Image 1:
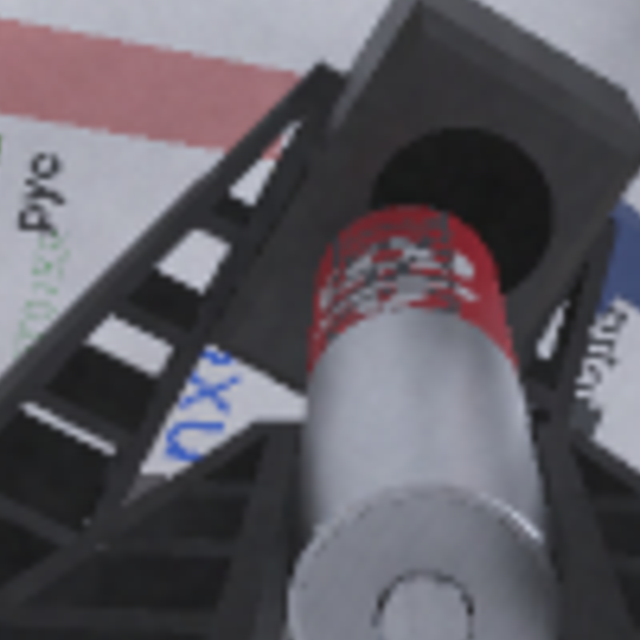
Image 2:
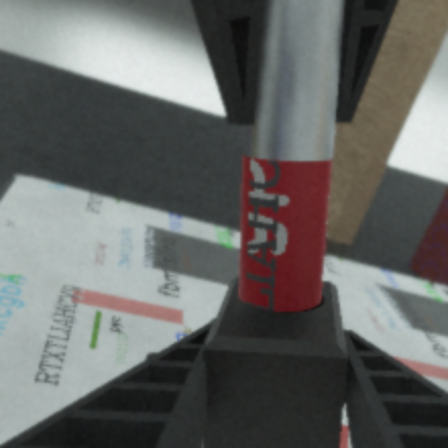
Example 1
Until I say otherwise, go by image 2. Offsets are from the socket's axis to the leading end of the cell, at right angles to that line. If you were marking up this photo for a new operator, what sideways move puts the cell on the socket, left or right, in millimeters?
Right, 1 mm
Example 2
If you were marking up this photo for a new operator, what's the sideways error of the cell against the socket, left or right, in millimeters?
Left, 1 mm
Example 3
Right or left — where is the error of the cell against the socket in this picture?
Left
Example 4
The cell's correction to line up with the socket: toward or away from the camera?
Away
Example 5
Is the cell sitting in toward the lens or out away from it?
in
